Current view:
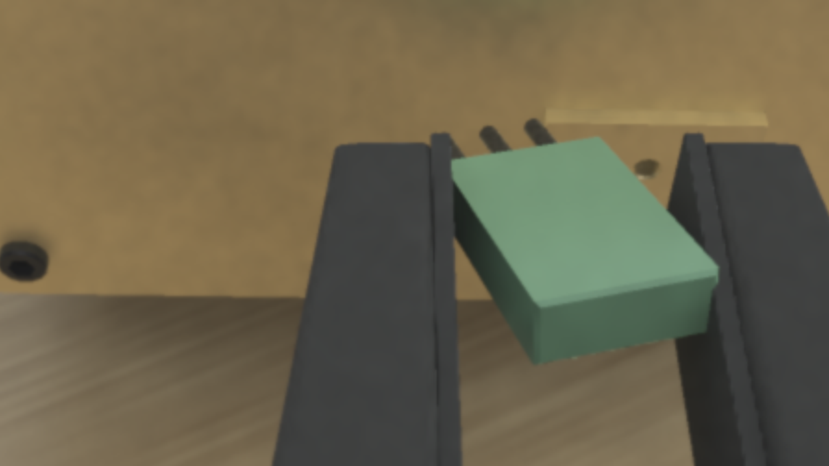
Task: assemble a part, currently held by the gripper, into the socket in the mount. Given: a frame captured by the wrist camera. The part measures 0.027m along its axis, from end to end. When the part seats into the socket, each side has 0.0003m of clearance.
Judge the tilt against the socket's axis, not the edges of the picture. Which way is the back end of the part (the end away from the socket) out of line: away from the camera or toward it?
Toward it
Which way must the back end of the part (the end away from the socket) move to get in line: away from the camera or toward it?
Away from the camera
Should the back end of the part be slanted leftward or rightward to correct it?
It should be slanted leftward.
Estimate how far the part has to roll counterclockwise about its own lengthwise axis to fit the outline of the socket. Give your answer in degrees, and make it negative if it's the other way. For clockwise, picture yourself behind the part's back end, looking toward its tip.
-1
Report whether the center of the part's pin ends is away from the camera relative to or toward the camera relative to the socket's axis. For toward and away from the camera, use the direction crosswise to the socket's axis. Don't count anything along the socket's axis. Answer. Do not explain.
toward
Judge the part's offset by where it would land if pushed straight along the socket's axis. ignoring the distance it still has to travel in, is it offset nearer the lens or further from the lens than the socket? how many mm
nearer the lens, 9.1 mm
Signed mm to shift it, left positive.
-11.8 mm
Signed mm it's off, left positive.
11.8 mm
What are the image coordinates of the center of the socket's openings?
(646, 169)
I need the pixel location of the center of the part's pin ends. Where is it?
(488, 133)
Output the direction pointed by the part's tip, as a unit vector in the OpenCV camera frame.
[-0.25, -0.50, 0.83]
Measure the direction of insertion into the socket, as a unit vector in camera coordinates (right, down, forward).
[0.00, -0.78, 0.62]
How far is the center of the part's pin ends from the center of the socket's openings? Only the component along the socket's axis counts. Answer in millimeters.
2.9 mm
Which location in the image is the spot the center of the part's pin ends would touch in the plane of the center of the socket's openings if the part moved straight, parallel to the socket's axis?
(486, 106)
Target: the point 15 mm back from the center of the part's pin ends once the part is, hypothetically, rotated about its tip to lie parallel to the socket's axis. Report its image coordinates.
(497, 291)
